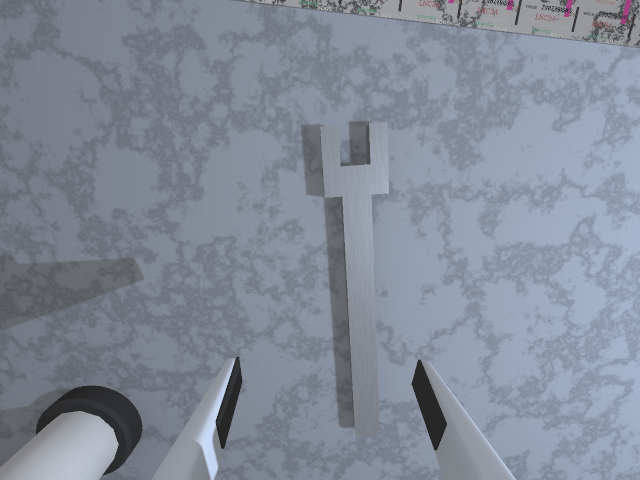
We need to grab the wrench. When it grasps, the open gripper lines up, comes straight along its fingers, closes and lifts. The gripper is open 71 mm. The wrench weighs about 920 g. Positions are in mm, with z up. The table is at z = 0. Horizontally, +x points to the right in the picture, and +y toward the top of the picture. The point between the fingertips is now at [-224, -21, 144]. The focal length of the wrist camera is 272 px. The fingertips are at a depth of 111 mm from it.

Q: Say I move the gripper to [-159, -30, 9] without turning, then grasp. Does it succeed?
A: No.
